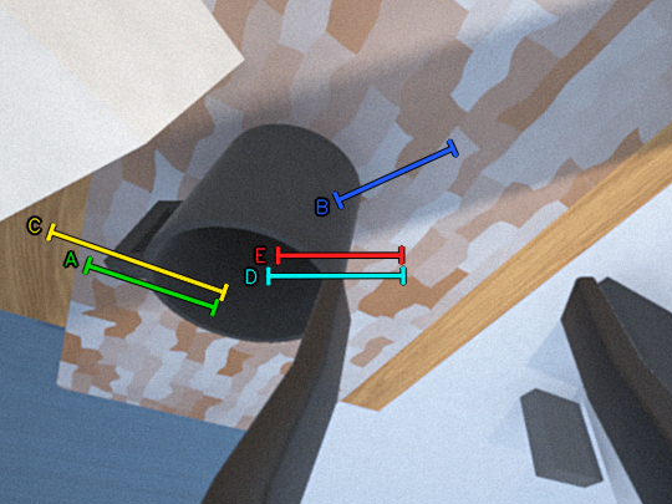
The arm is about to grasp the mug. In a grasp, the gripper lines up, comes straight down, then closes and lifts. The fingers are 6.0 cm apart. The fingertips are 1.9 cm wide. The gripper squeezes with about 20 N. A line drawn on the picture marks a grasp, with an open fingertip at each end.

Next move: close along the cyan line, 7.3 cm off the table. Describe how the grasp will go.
It's held firmly, and lifts cleanly.
